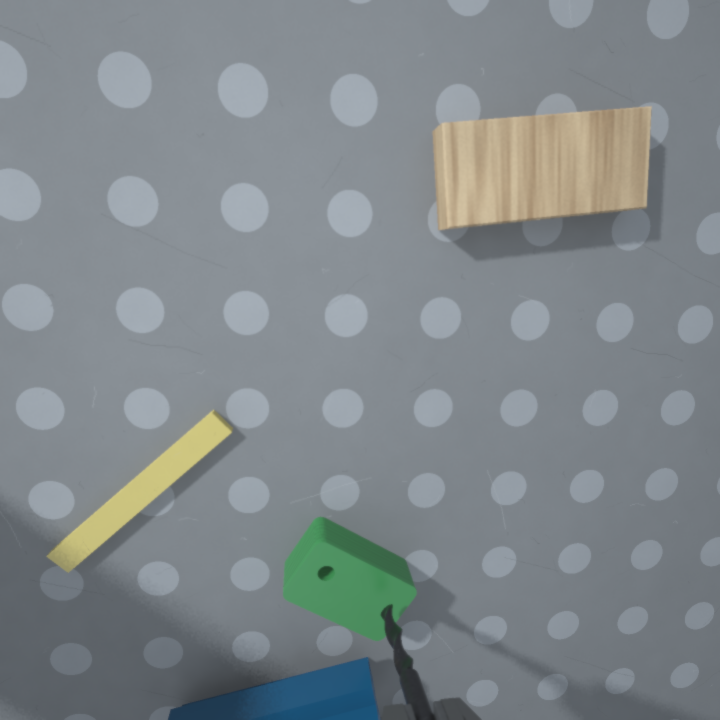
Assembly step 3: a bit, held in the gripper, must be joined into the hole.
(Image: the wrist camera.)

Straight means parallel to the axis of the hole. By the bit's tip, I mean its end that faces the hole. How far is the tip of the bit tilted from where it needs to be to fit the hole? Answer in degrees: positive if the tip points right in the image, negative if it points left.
-2°
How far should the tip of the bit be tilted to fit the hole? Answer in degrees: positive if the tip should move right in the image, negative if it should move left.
+2°
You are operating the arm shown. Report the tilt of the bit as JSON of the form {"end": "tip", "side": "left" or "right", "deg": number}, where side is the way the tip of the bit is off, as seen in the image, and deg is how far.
{"end": "tip", "side": "left", "deg": 2}
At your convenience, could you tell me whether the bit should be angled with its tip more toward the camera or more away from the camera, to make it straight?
Toward
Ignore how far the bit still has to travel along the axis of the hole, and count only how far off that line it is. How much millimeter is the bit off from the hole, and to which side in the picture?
19.5 mm to the right
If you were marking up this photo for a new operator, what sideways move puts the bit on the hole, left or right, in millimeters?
Left, 19.5 mm
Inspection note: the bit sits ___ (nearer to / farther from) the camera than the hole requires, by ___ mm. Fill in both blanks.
Farther from, 15.9 mm
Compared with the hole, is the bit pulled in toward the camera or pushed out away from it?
Pushed out
